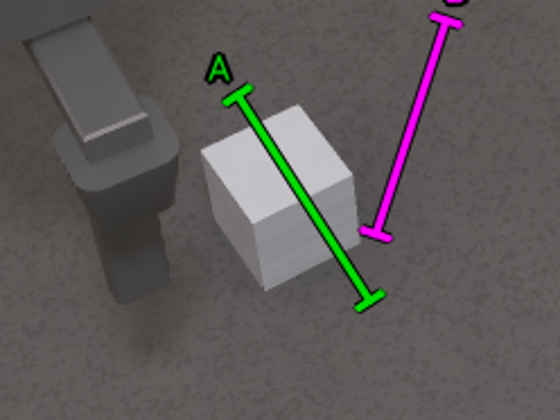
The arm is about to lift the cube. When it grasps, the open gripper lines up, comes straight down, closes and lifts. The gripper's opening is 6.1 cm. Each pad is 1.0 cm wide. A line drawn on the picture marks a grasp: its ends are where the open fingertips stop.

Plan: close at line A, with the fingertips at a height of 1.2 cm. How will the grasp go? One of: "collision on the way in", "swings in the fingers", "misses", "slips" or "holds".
holds
